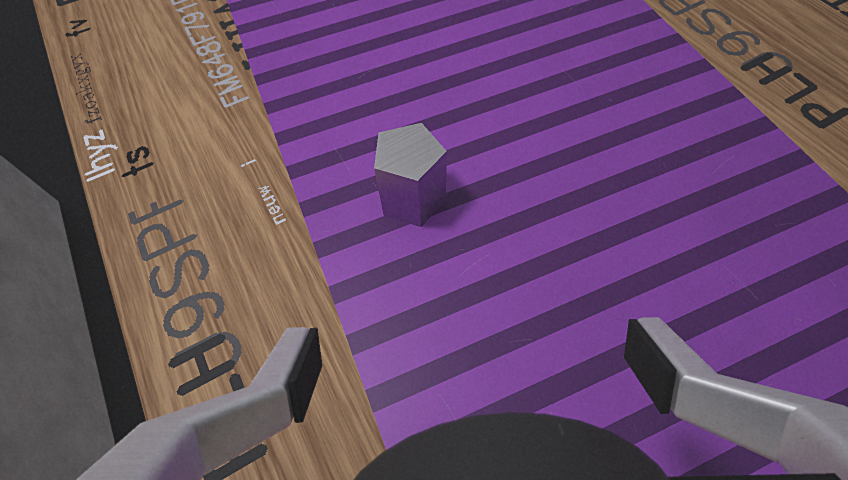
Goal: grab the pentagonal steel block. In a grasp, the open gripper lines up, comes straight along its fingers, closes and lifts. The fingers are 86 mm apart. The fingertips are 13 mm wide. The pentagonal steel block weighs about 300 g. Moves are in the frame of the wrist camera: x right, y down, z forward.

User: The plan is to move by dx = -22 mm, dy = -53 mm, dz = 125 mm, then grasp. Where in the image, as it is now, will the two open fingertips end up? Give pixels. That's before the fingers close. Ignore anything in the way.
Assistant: (330, 198) and (488, 193)

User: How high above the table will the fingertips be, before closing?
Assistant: 14 mm

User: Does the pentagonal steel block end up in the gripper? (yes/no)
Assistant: yes

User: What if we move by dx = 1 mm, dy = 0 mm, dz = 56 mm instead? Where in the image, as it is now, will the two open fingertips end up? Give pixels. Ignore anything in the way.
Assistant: (353, 315) and (568, 309)

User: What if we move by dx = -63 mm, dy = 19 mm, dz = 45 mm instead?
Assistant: (178, 370) and (406, 364)
